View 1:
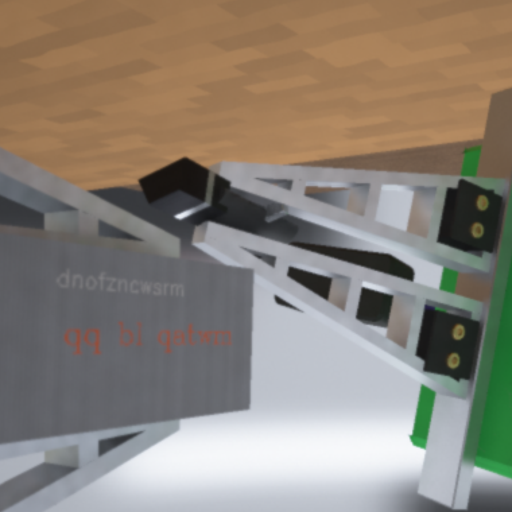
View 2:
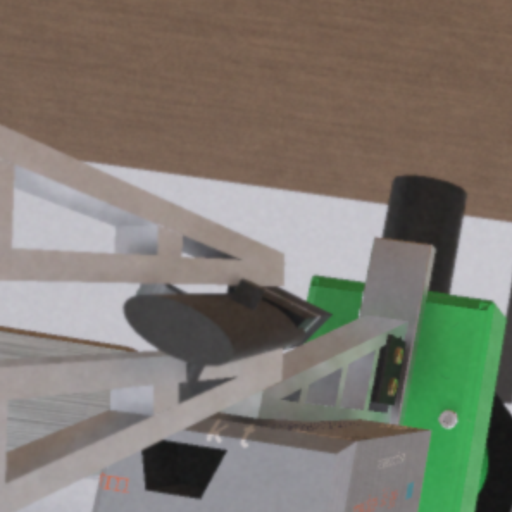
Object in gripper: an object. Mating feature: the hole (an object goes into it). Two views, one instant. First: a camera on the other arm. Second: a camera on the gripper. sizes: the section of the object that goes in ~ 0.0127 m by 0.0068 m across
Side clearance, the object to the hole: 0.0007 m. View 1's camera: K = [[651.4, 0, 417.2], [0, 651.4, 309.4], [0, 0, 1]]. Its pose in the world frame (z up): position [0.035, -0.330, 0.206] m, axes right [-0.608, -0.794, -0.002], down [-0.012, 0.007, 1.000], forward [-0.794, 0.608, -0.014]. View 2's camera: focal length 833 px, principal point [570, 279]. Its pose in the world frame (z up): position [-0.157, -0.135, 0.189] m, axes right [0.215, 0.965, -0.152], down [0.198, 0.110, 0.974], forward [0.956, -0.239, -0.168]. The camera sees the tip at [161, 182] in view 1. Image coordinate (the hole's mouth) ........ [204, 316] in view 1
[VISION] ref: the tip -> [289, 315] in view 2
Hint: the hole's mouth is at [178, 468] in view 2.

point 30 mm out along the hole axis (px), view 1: [301, 320]
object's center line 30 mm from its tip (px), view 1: [254, 227]
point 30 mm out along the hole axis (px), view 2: [56, 487]
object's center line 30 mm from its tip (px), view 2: [209, 326]
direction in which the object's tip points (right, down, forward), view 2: [0.00, 0.00, 1.00]
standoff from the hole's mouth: 0.9 mm
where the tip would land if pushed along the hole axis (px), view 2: [291, 315]
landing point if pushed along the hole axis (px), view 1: [158, 181]

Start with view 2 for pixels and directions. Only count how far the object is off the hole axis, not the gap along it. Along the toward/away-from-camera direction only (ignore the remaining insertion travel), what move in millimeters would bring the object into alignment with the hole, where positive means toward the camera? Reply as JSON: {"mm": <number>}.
{"mm": -16.3}

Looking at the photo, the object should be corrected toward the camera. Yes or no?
No

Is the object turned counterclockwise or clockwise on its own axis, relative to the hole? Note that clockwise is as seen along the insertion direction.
clockwise

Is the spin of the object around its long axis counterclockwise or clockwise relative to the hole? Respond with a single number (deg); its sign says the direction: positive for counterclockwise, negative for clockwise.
-19

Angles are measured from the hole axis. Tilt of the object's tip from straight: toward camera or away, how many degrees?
Away, 3°

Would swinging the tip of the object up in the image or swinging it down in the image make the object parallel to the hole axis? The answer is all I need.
down

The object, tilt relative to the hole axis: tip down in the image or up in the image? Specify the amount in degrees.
up, 9 deg

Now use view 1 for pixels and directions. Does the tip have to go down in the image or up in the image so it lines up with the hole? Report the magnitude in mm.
down, 24.2 mm

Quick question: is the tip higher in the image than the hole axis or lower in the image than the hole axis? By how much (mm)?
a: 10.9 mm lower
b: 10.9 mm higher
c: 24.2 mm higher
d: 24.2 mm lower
c
